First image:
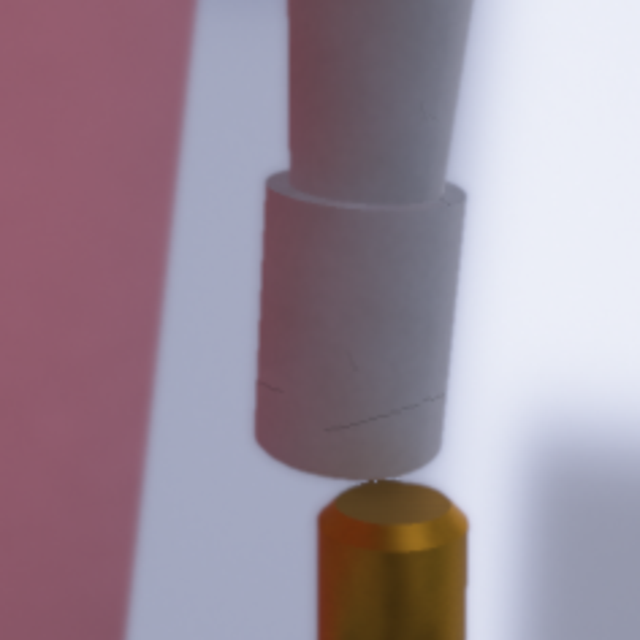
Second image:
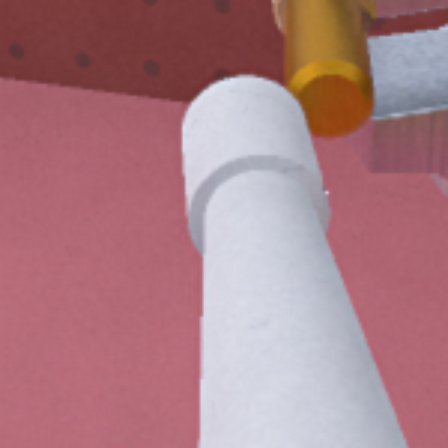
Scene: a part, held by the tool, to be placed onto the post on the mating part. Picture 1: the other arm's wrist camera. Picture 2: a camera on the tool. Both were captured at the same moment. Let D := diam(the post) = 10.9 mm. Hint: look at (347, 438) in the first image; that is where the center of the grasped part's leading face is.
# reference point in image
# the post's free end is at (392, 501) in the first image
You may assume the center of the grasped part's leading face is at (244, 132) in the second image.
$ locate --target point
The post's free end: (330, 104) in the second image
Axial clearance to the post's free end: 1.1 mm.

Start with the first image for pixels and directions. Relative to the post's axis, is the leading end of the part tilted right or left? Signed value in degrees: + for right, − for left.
-4

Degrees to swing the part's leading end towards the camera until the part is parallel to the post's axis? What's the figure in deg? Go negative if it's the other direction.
6

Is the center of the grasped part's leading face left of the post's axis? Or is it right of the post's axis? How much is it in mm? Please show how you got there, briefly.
Leading end at (347, 438), post at (392, 501)
Gap along the axis ≈ 1.1 mm
Pushed straight on, it lands at (347, 451)
Its miss has a component of 45.3 px left
Scale that way ≈ 13.27 px/mm
Offset = 45.3 / 13.27 = 3.4 mm
Answer: left, 3.4 mm

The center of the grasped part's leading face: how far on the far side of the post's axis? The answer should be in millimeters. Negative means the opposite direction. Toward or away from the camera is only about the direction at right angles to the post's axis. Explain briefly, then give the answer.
The first image: leading end at (347, 438), post at (392, 501)
The second image: leading end at (244, 132), post at (330, 104)
Let g be the gap along the axis, d the offset away from the first image's camera, and s the offset to the right in the first image
s ≈ -3.4 mm
In the first image it looks 4.8 mm out along the axis: 0.93 g + 0.38 d + 0.01 s = 4.8
In the second image it looks -10.7 mm across the axis (right is positive): -1.0 d + 0.1 s = -10.7
Solving: g = 1.0 mm, d = 10.4 mm
Answer: 10.4
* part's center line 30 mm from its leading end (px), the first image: (375, 57)
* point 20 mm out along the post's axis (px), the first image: (395, 221)
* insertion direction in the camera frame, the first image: [0.00, 0.98, 0.20]
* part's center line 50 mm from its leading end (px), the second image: (290, 393)
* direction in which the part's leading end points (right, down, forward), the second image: [-0.10, -0.41, 0.91]
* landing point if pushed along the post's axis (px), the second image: (244, 128)
